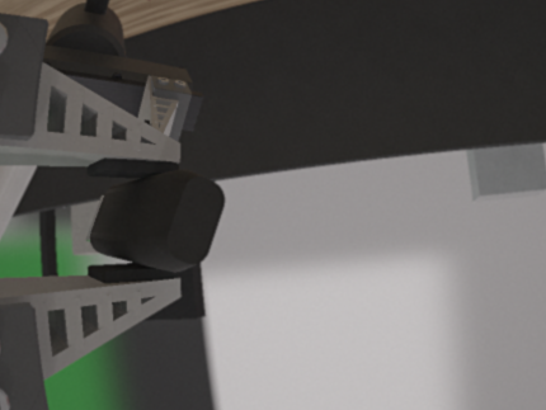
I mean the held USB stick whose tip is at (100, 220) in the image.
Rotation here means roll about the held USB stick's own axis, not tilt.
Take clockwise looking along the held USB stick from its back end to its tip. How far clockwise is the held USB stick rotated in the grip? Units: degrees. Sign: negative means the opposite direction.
22
